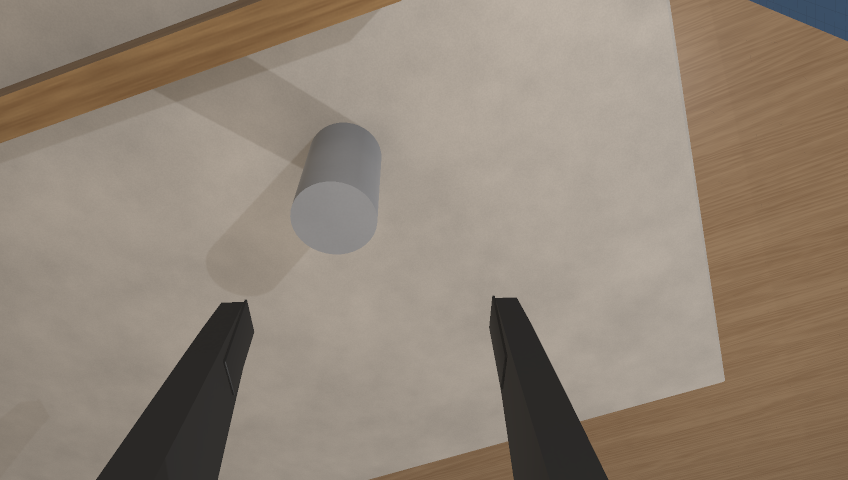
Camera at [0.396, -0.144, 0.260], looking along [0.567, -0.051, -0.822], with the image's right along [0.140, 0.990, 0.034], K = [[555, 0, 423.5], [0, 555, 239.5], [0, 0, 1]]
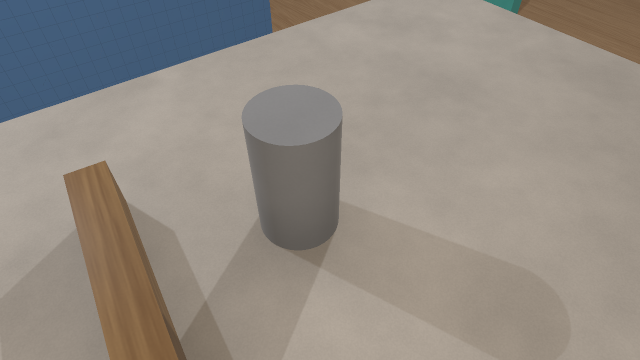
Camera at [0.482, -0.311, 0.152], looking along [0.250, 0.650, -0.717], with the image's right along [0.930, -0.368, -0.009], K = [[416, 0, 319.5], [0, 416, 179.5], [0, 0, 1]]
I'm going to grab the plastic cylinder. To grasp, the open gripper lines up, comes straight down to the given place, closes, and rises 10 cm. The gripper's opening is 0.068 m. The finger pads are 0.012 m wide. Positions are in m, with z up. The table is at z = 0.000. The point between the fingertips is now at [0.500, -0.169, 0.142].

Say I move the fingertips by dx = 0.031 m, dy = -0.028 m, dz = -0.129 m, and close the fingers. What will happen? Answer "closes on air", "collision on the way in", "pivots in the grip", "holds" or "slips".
holds
